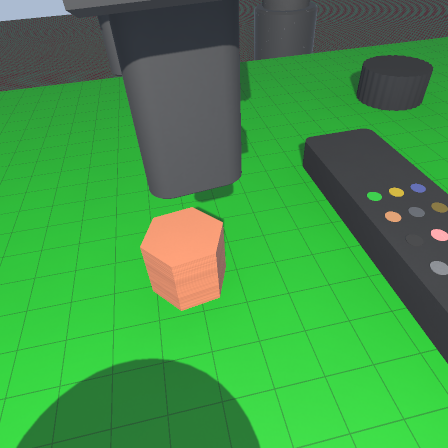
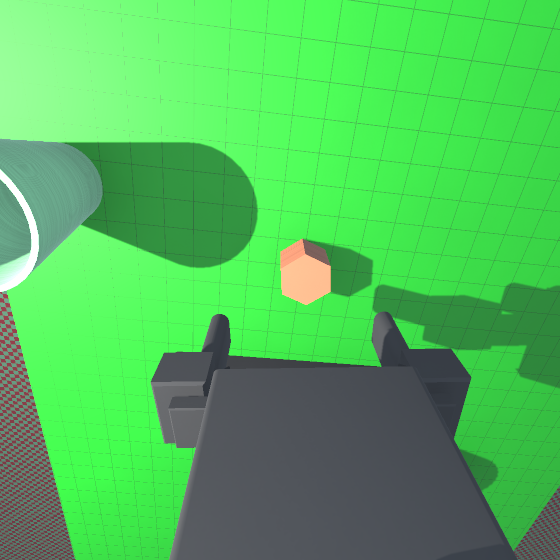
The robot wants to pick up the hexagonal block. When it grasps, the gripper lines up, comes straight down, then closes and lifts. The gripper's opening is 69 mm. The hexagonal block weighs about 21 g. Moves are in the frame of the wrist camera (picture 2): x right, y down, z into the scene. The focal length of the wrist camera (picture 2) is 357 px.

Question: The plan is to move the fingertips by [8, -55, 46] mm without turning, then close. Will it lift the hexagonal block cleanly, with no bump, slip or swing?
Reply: No.
